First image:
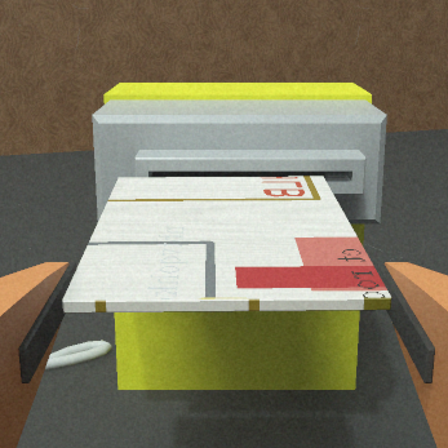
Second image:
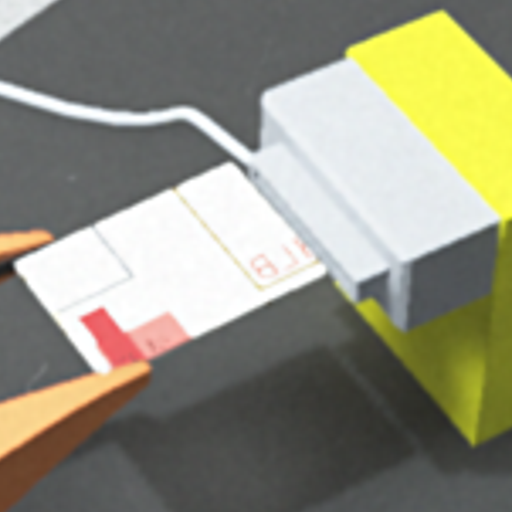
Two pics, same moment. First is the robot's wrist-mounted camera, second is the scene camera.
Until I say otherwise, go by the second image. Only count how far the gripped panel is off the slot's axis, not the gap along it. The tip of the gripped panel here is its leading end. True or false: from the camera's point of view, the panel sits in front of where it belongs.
False
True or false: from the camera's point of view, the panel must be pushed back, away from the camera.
False
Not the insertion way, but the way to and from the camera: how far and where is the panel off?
5 mm too far from the camera
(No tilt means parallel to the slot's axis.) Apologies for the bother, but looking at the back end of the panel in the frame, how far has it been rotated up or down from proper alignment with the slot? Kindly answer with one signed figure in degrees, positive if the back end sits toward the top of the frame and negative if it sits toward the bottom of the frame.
-2°
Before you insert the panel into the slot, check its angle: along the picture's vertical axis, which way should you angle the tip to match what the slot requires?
Down
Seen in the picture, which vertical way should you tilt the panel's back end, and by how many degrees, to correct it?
Up, 2°
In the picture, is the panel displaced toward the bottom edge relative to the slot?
No
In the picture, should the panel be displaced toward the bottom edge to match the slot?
Yes
